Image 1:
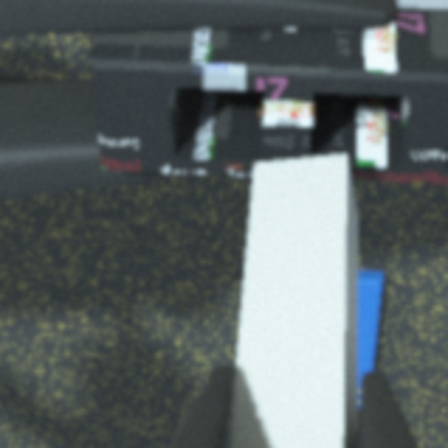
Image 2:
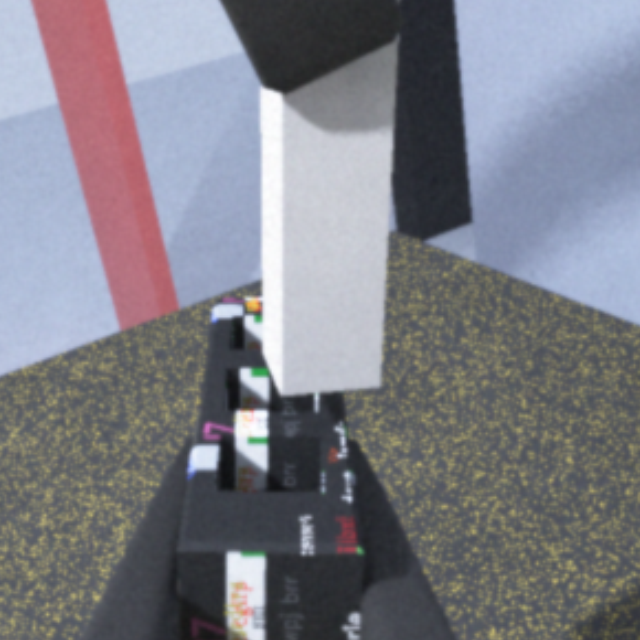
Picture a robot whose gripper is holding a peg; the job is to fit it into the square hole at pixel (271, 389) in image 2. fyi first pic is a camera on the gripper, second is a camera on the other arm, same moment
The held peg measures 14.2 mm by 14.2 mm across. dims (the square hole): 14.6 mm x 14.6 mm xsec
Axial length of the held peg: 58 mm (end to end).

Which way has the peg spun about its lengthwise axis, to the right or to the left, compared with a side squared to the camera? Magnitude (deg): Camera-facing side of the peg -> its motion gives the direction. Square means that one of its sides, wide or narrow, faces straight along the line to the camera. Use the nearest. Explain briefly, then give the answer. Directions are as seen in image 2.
Across its tip, its midline runs from (272, 373) to (366, 365)
Square to the camera, that would run from (271, 368) to (368, 370)
So it's rolled about 13° to the right
Answer: 13° right
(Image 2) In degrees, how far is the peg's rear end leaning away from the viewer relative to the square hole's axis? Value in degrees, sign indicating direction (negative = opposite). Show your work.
If it were straight, the peg would be seen about 64° from end-on
It's seen about 64° from end-on
Its rear end leans 64 - 64 = 0°
Answer: 0
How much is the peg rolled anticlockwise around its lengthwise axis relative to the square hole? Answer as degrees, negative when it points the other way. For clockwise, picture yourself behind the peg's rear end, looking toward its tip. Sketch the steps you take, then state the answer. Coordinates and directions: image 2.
Across its tip, its midline runs from (272, 373) to (366, 365)
Matched to the square hole, that would run from (271, 369) to (368, 369)
So it's rolled about 11° anticlockwise
Answer: 11
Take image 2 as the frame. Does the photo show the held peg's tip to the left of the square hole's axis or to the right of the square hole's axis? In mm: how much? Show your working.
Tip at (319, 369), square hole at (271, 389)
Gap along the axis ≈ 7.2 mm
Pushed straight in, it lands at (318, 412)
Its miss has a component of 47.6 px to the right
Scale that way ≈ 6.51 px/mm
Offset = 47.6 / 6.51 = 7.3 mm
Answer: 7.3 mm right
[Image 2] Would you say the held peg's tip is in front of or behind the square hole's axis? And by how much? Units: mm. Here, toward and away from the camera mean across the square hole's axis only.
7.2 mm in front
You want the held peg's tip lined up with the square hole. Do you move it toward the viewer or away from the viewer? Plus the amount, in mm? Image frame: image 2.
7.2 mm away
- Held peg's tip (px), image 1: (307, 192)
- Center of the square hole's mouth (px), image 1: (357, 130)
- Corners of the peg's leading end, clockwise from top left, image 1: (254, 163), (346, 154), (358, 221), (270, 228)
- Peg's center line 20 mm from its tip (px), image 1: (303, 285)
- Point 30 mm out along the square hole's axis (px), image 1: (357, 269)
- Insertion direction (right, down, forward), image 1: [0.04, -0.74, 0.68]
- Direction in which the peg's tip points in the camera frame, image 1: [0.05, -0.73, 0.69]
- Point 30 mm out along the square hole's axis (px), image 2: (273, 203)
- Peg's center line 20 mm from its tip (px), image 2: (322, 239)
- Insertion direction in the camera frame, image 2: [-0.01, 0.89, 0.45]
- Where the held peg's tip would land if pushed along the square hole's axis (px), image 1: (308, 162)
